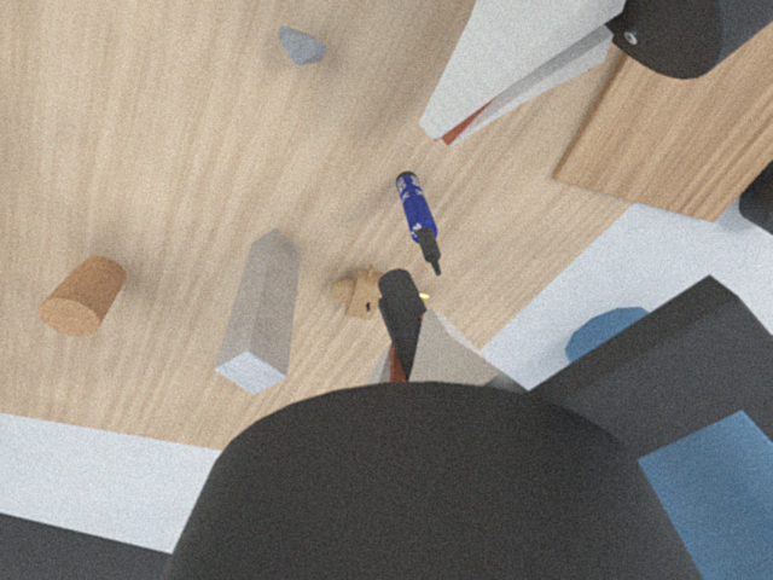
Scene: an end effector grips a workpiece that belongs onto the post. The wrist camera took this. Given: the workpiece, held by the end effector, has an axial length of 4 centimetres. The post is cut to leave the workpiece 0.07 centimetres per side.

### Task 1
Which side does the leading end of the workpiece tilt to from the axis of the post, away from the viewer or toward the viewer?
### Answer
Toward
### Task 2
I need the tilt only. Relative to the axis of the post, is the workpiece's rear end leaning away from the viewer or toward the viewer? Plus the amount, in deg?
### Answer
Away, 12°
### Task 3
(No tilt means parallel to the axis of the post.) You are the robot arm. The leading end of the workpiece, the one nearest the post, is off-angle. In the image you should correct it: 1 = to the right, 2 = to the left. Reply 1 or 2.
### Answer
1
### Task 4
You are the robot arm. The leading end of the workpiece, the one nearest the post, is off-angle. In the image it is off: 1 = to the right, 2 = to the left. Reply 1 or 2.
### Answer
2
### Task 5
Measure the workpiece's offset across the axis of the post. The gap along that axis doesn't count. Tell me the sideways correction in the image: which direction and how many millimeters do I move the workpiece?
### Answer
Right, 16 mm
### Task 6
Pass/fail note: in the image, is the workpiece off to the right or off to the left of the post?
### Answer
Off to the left
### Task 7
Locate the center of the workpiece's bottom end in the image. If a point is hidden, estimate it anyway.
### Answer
(394, 280)
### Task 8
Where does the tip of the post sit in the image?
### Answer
(438, 273)
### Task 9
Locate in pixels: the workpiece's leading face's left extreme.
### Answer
(378, 286)
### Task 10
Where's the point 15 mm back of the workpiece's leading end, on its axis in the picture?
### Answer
(407, 311)
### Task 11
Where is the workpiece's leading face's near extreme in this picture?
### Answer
(390, 269)
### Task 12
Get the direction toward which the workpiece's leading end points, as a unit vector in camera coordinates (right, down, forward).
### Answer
[-0.30, -0.72, 0.62]
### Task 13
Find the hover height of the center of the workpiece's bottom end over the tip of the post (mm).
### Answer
2 mm
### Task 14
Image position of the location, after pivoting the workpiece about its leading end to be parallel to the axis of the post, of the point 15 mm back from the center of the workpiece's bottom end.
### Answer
(399, 308)
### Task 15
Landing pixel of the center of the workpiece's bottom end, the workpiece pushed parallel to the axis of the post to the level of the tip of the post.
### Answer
(393, 277)
